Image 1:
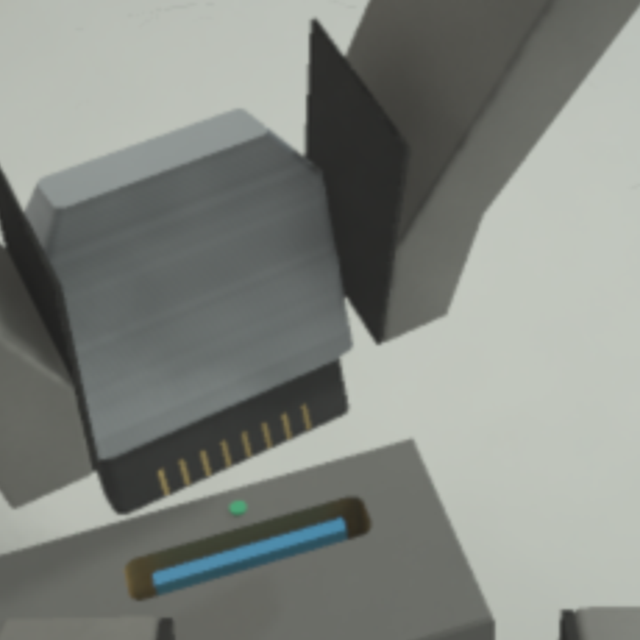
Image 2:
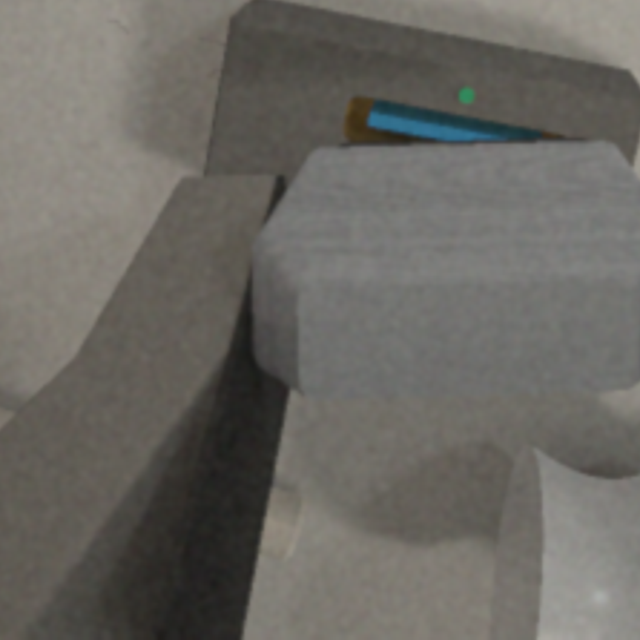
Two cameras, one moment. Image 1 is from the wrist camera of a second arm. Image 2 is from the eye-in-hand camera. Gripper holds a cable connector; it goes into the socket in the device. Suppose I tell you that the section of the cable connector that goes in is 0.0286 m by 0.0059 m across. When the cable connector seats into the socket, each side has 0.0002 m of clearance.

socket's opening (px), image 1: x=249, y=546
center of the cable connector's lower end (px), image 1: x=229, y=450
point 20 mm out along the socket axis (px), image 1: x=223, y=428
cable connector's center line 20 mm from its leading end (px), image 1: x=192, y=304
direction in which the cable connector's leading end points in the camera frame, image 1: [0.13, 0.84, 0.53]
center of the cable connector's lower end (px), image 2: x=463, y=166
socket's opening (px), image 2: x=456, y=138
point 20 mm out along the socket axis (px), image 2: x=456, y=213
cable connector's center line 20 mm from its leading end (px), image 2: x=466, y=235
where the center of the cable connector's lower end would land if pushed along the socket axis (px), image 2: x=463, y=119
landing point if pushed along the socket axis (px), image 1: x=247, y=529
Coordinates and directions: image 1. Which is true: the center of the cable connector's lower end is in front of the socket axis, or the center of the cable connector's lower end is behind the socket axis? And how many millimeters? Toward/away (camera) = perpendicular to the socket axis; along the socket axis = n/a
2.6 mm behind
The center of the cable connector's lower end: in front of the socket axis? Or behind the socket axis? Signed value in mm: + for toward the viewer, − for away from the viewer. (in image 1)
-2.6
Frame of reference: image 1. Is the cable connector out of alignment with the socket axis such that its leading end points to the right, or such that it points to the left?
right
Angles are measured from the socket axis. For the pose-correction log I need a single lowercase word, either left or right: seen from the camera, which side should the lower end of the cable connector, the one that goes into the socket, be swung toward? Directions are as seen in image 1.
left
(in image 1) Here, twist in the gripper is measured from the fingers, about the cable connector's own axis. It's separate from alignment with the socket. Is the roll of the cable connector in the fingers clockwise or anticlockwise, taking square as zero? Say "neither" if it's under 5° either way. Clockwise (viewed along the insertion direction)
neither
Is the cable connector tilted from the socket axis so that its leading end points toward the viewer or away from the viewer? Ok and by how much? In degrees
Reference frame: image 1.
8° toward
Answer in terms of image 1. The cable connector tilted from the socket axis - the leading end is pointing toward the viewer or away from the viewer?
toward
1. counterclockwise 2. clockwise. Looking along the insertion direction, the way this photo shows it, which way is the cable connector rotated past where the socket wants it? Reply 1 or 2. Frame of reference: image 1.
1
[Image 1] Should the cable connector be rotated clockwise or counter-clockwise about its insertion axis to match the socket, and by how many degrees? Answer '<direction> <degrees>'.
clockwise 13
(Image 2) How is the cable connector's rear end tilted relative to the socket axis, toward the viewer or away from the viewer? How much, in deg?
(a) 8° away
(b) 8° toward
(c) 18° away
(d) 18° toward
b
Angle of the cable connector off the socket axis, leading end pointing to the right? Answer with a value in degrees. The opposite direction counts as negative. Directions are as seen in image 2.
0
